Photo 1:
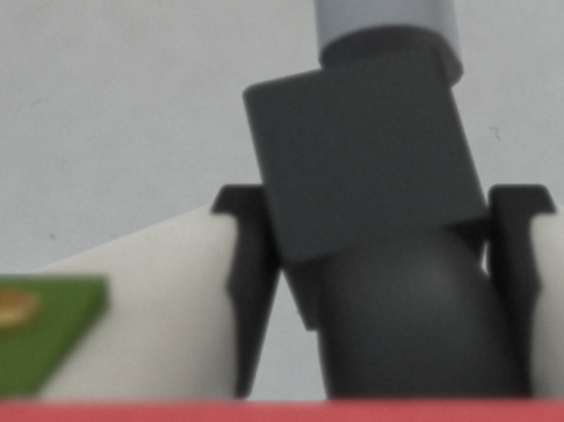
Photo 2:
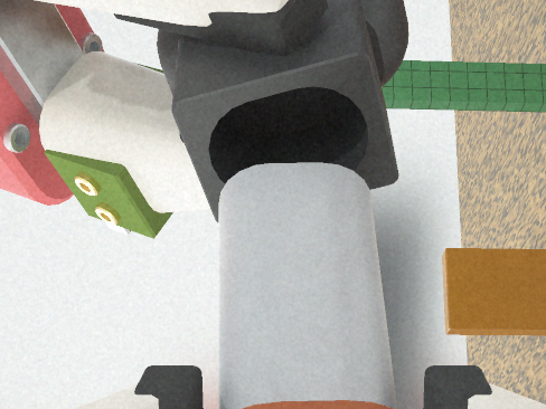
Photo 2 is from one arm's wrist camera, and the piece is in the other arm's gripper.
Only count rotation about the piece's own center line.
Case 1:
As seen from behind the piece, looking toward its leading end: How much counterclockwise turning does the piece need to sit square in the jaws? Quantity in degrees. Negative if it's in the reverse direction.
-2
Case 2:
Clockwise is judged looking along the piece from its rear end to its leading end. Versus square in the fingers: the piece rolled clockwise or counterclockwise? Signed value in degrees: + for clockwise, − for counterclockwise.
-2
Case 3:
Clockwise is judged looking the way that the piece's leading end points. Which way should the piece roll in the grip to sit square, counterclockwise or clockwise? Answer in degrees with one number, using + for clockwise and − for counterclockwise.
2
